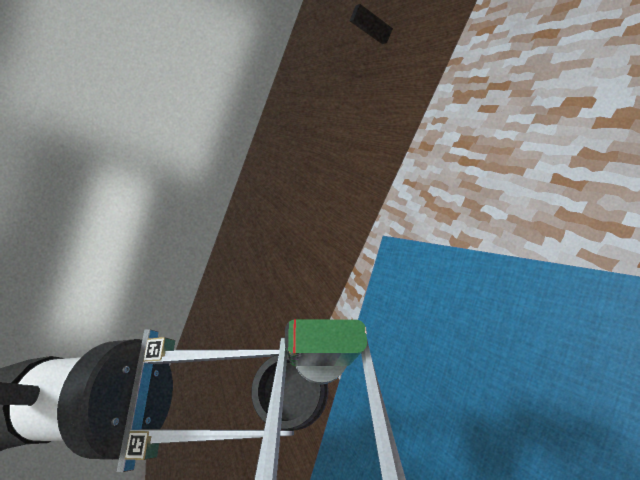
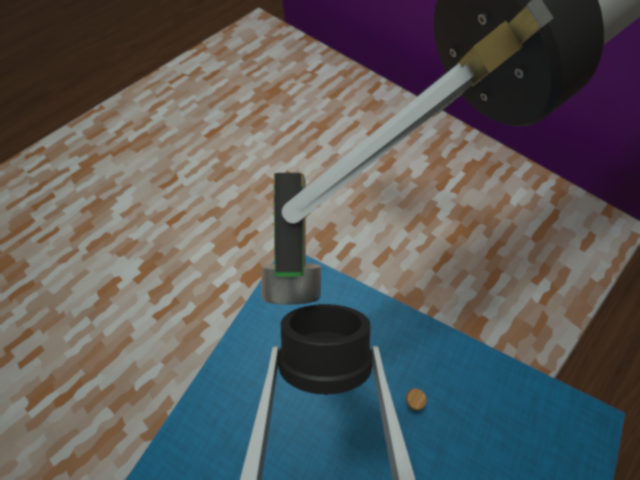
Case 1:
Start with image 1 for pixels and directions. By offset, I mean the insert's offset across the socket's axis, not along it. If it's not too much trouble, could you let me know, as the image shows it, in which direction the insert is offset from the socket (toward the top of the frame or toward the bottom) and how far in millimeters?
Toward the top of the frame, 17.9 mm
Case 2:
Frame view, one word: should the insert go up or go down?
down
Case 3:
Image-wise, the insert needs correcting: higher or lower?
Lower
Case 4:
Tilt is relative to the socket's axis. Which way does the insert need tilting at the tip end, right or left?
Right
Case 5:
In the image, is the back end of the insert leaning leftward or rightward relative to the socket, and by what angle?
Rightward, 11°
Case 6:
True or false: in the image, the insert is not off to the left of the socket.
True
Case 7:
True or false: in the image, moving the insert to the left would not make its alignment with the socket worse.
True
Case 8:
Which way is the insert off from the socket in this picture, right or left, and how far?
Right, 21.3 mm
